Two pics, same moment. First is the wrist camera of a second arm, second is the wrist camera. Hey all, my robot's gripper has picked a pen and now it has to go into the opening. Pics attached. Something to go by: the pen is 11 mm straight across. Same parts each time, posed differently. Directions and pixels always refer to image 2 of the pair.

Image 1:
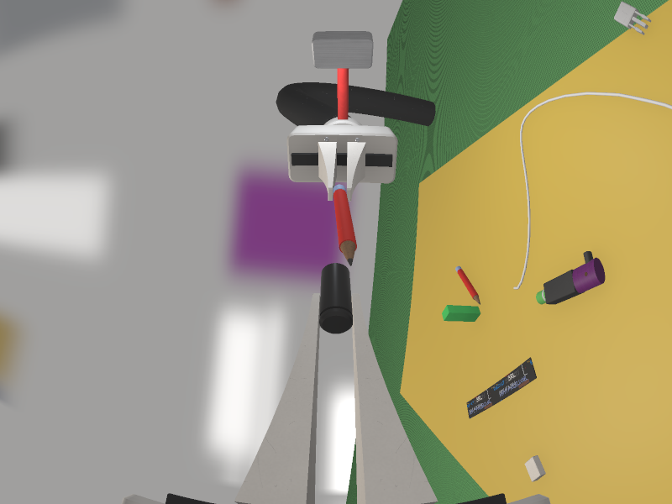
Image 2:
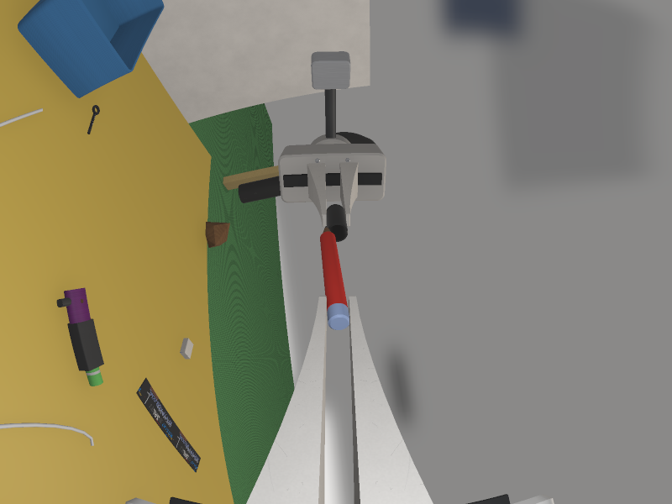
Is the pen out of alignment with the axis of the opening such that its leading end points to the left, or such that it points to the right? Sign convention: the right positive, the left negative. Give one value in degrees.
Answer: -2.5
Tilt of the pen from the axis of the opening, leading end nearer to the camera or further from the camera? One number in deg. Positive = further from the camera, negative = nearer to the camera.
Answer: -0.4
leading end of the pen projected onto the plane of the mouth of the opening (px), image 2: (326, 226)

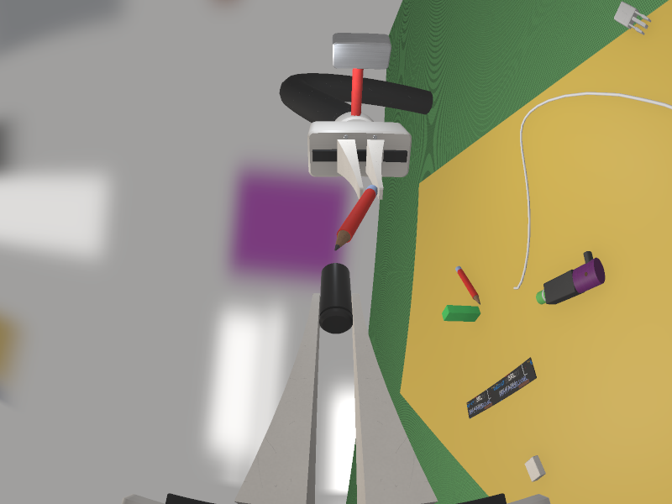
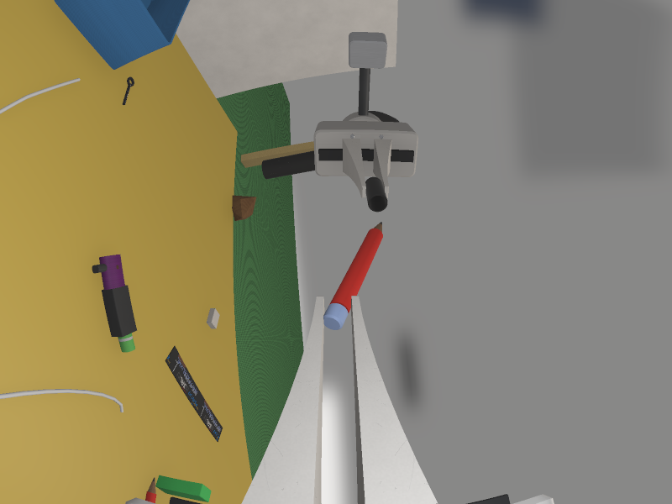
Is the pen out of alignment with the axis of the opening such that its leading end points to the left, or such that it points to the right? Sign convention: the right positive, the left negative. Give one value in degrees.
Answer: 19.3
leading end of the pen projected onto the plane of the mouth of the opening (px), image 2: (377, 206)

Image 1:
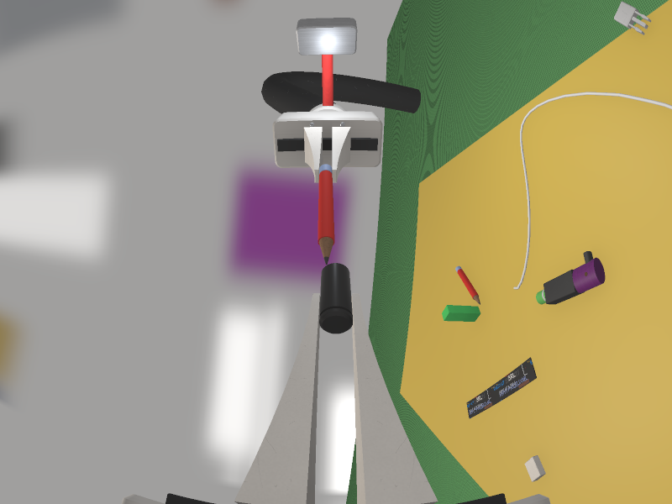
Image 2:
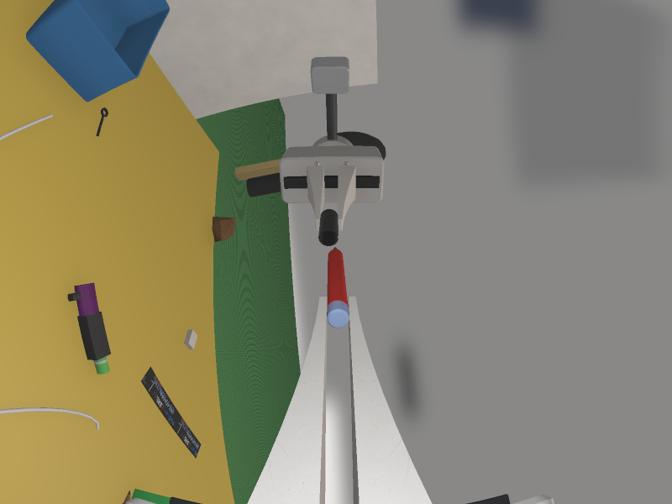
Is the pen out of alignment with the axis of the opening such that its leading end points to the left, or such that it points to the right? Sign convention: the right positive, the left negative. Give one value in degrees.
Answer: -0.6
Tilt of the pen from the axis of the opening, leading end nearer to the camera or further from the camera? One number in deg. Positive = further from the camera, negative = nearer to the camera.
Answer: 12.9
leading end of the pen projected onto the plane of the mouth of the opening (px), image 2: (335, 239)
